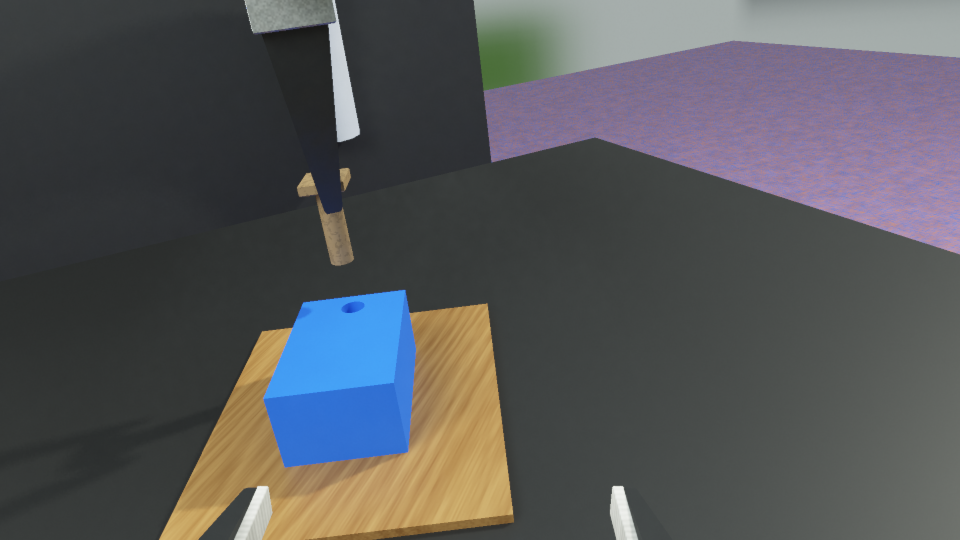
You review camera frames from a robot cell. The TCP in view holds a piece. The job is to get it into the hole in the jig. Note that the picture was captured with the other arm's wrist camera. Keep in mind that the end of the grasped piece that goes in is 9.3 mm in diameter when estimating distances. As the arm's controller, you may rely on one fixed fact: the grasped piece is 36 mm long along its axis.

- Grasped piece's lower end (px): (342, 260)
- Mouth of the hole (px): (352, 307)
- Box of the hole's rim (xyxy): [341, 301, 364, 313]
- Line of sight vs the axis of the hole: 63 degrees
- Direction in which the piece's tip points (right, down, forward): [0.11, 0.90, 0.43]
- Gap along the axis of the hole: 17.4 mm
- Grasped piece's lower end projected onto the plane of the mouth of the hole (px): (350, 298)
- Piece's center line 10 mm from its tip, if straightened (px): (337, 238)
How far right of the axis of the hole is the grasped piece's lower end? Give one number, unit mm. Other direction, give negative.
0.0
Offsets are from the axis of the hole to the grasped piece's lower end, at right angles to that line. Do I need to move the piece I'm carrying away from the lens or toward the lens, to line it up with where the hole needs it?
I need to move it toward the lens.
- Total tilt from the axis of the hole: 0 degrees
